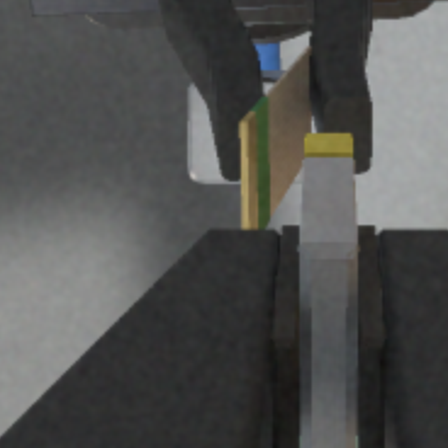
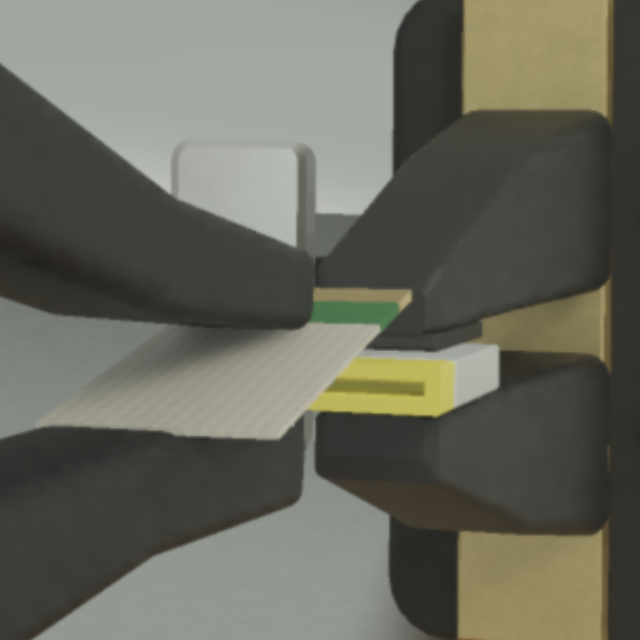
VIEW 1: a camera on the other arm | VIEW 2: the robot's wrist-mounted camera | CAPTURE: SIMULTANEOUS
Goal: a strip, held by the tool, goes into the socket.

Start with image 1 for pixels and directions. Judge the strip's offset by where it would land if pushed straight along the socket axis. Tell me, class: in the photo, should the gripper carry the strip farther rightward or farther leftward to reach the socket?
It should carry it farther rightward.
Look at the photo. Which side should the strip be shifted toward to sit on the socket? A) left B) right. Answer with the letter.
B
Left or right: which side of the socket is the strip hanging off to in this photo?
left
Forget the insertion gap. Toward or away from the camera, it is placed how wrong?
Too far away from the camera
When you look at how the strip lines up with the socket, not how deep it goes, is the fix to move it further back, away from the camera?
No
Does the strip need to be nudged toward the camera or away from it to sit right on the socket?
Toward it
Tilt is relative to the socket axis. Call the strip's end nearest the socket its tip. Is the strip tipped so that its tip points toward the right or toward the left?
Its tip points toward the left.
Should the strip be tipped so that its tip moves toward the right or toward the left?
Its tip should move toward the right.
